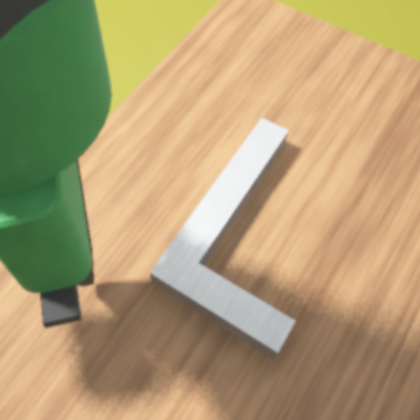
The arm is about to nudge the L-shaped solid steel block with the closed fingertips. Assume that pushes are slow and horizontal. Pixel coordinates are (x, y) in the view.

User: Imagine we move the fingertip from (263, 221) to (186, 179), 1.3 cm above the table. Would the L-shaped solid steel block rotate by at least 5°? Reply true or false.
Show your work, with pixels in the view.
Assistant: In the view, it goes mostly left.
The center of mass is at (227, 234).
The push's line passes above the center of mass.
Pushing left, above the center of mass, turns it counterclockwise.
Answer: true
